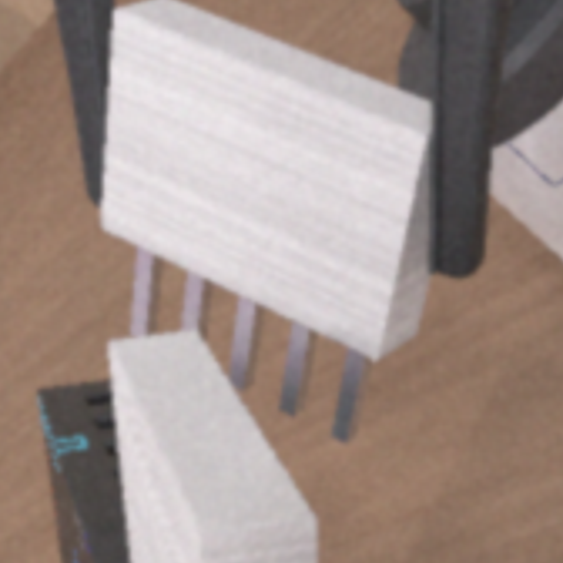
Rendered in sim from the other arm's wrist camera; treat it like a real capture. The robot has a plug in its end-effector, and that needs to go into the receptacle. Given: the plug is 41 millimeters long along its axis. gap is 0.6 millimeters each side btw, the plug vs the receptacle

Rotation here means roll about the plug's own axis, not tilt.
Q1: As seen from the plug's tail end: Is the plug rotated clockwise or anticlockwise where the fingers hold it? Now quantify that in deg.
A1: anticlockwise, 2°
